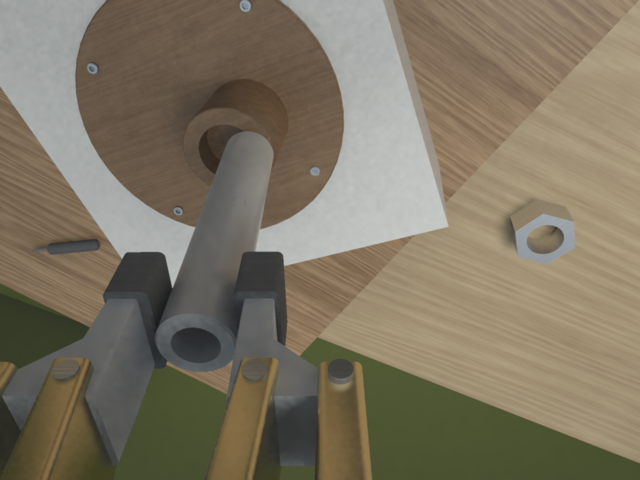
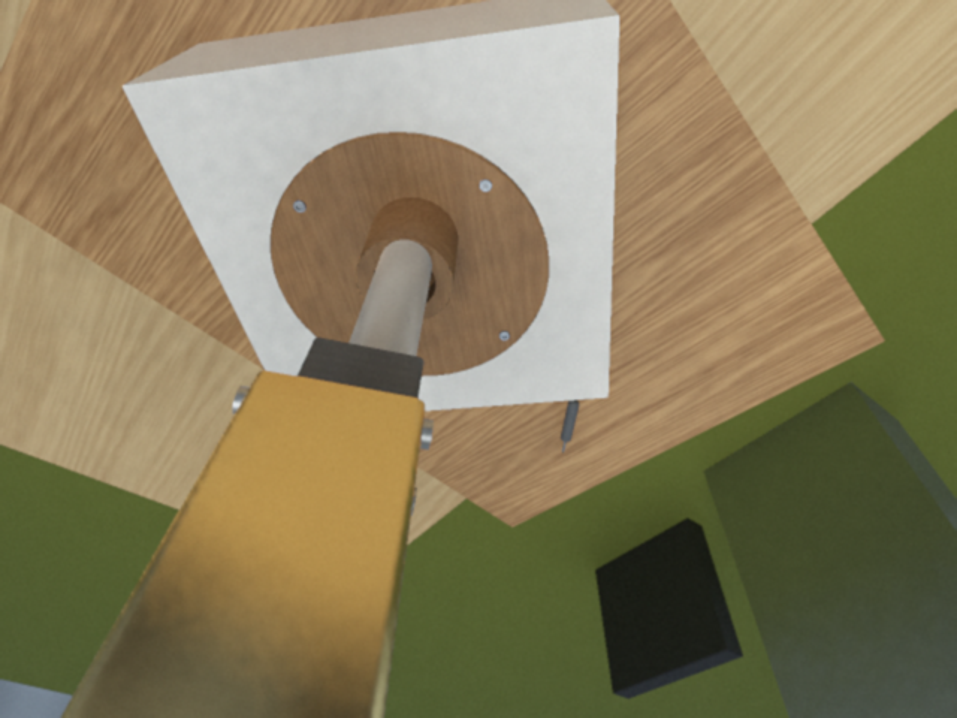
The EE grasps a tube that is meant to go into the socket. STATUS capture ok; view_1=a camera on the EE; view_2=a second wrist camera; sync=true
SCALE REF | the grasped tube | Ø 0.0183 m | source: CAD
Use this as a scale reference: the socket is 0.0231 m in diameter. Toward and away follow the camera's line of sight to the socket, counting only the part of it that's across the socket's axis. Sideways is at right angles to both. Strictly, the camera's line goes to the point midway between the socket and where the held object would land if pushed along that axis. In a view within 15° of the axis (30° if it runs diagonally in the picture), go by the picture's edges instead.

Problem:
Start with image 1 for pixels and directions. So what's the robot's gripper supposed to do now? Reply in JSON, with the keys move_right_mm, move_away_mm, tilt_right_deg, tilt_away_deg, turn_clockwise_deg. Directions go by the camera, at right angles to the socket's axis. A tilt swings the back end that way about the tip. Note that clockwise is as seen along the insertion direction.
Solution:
{"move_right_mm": -7.1, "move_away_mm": 4.9, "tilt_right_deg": -5, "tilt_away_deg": 4, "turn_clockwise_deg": 0}
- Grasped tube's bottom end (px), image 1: (249, 153)
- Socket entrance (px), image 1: (228, 152)
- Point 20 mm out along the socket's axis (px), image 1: (213, 177)
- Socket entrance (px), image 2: (404, 282)
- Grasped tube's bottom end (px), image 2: (406, 264)
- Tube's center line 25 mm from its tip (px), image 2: (397, 297)
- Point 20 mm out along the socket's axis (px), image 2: (397, 315)
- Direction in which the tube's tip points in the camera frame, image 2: [0.01, -0.57, 0.82]
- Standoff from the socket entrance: 1 mm
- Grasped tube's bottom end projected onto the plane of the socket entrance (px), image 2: (406, 262)
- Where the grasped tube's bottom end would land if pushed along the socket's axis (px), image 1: (249, 152)
